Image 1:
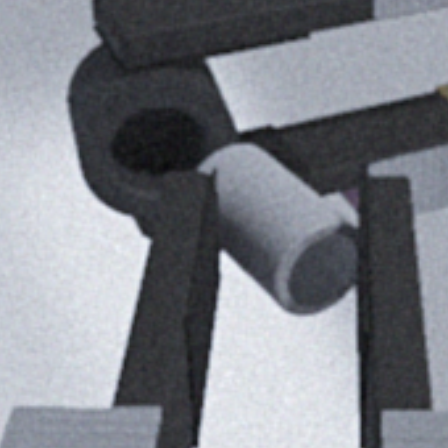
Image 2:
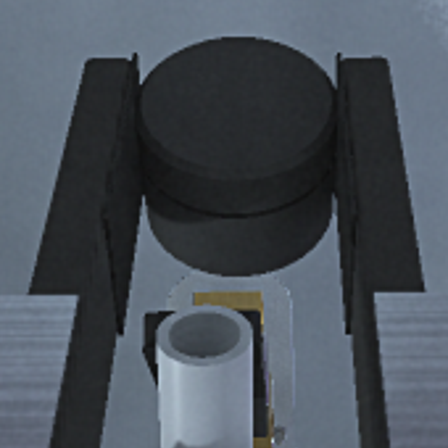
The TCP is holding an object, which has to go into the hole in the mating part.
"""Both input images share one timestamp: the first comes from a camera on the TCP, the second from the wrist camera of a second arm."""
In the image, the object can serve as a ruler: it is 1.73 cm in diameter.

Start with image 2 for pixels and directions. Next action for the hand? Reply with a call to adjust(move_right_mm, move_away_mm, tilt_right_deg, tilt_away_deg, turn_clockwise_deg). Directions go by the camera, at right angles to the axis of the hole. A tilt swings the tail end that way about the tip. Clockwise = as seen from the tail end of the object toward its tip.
adjust(7.5, 7.9, 2, 18, 0)
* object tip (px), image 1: [231, 190]
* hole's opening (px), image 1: [160, 153]
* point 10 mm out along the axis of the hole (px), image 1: [169, 180]
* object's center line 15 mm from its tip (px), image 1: [277, 231]
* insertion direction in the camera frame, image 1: [-0.29, -0.55, 0.79]
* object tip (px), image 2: [204, 334]
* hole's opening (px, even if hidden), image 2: [240, 201]
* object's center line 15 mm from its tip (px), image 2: [206, 398]
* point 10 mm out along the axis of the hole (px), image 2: [241, 238]
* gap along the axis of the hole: 26.6 mm
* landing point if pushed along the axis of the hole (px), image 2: [197, 241]
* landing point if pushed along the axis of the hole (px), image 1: [201, 116]
